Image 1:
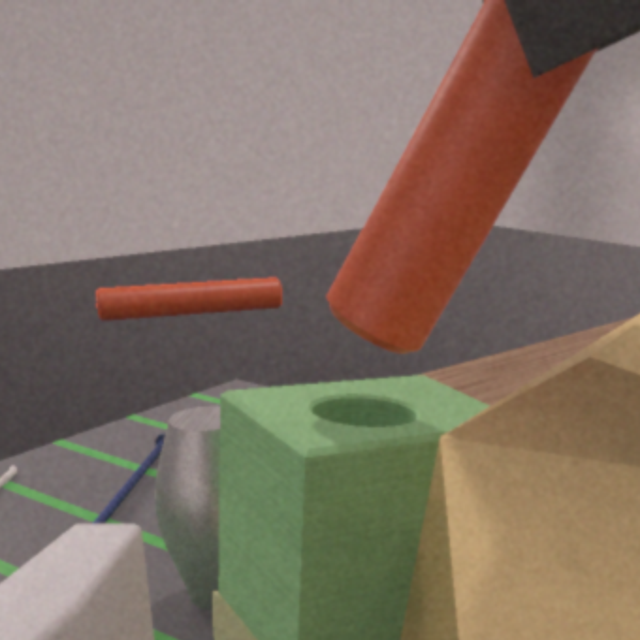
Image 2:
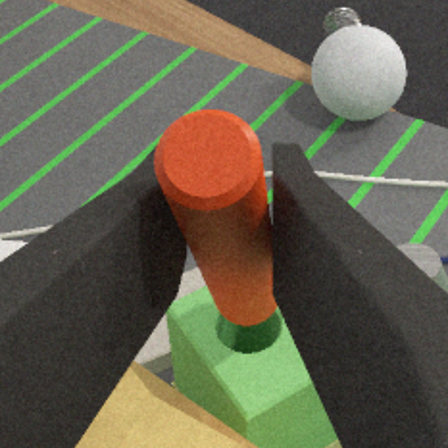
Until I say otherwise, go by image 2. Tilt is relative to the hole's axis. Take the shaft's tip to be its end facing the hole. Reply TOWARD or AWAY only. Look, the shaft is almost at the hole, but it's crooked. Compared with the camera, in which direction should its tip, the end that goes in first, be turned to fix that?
TOWARD

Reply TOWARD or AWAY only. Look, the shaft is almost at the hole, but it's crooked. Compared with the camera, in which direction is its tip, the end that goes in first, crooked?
AWAY

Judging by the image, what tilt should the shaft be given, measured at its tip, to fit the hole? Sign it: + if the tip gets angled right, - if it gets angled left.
-3°

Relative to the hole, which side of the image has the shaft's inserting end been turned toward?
Right

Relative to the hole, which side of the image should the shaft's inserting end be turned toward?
Left
